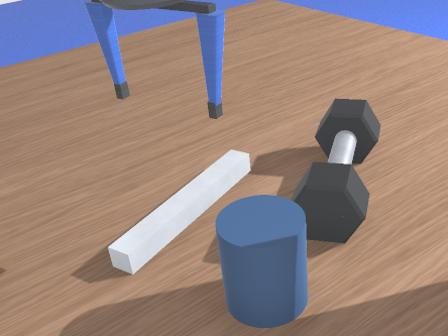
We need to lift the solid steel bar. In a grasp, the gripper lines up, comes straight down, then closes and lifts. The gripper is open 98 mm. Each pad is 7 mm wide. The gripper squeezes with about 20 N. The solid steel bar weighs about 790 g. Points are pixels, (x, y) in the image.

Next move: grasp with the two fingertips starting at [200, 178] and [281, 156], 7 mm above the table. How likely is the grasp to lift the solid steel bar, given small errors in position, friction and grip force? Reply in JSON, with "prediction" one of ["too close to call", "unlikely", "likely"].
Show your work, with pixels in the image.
Way in: clear.
The fingers overlap it by 15 mm from their tips.
They meet a corner or a slope.
That's too steep for friction to hold.
Answer: {"prediction": "unlikely"}
